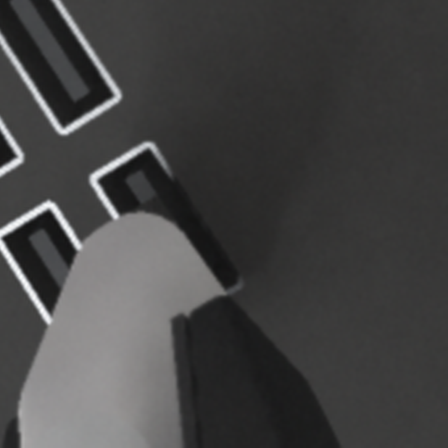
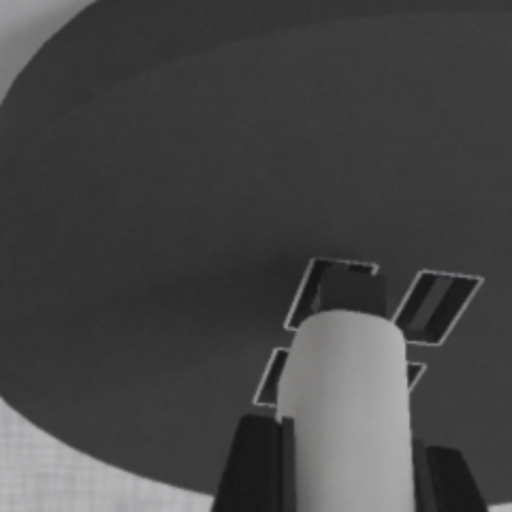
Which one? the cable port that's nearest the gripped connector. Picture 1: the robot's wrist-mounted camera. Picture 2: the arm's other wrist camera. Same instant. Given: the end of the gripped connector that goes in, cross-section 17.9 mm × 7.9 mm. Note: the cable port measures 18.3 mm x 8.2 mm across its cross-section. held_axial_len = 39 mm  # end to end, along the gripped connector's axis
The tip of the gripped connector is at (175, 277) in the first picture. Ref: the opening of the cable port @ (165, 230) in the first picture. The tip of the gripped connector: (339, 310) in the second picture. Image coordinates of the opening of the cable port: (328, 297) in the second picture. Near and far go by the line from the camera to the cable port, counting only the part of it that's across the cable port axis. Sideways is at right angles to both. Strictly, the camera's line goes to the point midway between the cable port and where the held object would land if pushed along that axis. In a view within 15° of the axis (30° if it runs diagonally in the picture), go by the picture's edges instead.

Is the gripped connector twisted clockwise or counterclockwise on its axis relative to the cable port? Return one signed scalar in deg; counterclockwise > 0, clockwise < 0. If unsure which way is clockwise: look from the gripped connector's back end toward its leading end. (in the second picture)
1

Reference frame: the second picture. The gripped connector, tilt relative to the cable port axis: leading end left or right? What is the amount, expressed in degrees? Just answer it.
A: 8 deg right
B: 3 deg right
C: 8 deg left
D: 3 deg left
B

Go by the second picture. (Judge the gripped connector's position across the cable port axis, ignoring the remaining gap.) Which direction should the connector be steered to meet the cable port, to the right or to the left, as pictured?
It should be steered to the left.

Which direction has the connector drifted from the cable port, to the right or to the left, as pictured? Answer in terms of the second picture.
It has drifted to the right.

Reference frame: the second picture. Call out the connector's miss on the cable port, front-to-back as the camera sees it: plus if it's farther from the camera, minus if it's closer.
-3.7 mm

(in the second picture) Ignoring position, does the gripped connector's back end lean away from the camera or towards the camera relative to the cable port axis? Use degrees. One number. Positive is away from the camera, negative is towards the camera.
-5

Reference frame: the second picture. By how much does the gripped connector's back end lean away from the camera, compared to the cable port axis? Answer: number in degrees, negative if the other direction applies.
-5
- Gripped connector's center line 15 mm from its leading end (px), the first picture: (160, 352)
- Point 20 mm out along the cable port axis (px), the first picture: (122, 315)
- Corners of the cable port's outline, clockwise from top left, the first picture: (94, 179), (149, 146), (239, 282), (182, 313)
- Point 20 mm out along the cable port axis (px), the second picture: (335, 443)
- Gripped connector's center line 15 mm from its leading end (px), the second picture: (338, 416)
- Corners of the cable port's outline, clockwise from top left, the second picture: (315, 258), (374, 266), (341, 332), (287, 326)
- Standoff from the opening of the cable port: 4.1 mm
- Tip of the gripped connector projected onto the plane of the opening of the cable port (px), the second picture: (337, 283)
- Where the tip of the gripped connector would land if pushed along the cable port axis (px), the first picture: (182, 260)
